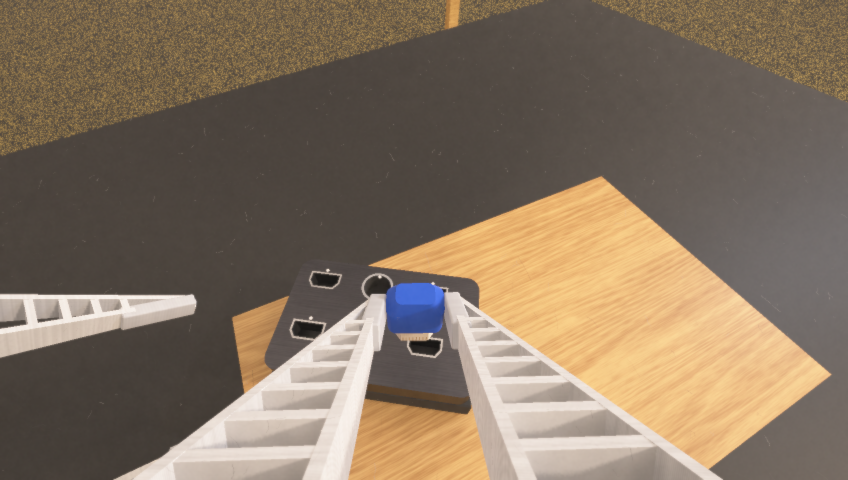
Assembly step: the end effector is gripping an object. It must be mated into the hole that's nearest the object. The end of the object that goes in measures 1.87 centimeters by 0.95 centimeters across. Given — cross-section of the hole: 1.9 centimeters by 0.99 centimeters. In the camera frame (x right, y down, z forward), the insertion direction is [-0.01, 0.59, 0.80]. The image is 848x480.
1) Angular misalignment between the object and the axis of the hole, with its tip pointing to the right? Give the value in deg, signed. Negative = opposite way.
-1.0
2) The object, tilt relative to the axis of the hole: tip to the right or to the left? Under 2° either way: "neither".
neither
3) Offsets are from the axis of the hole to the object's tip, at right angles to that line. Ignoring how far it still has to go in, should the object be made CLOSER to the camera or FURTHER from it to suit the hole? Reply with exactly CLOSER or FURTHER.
FURTHER
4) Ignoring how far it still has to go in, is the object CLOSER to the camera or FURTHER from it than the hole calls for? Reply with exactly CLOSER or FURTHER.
CLOSER
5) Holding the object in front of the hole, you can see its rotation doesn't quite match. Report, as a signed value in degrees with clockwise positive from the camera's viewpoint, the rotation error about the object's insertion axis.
-9.6 degrees
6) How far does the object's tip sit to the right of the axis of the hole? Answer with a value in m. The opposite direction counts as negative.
-0.006
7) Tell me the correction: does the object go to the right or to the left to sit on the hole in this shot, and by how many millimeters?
To the right, 6 millimeters
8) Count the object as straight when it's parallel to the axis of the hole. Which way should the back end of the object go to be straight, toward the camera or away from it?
Toward the camera, by 3.2°.
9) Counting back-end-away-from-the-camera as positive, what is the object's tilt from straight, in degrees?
3.2 degrees
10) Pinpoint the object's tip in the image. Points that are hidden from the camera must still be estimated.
(414, 331)
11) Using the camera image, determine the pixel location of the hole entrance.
(424, 346)
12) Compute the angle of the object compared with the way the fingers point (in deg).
50.3°
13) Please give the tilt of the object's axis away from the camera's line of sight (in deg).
25.2°
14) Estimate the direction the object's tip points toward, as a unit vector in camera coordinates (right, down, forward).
[-0.03, 0.64, 0.77]
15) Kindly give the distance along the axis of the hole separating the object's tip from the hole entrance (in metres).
0.041 m
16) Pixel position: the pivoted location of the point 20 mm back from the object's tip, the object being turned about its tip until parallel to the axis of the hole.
(414, 314)
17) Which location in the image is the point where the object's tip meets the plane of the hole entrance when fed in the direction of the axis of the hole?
(414, 358)
